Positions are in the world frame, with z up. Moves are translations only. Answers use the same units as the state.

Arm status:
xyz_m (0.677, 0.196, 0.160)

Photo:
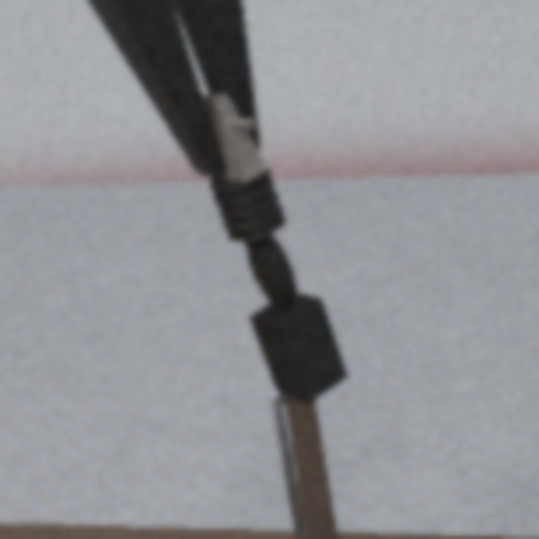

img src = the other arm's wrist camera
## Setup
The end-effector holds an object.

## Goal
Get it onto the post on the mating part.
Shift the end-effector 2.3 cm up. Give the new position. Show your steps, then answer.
Now at (0.677, 0.196, 0.160)
Move by (0.000, 0.000, 0.023)
x: 0.677 + 0.000 = 0.677
y: 0.196 + 0.000 = 0.196
z: 0.160 + 0.023 = 0.183
Final answer: (0.677, 0.196, 0.183)
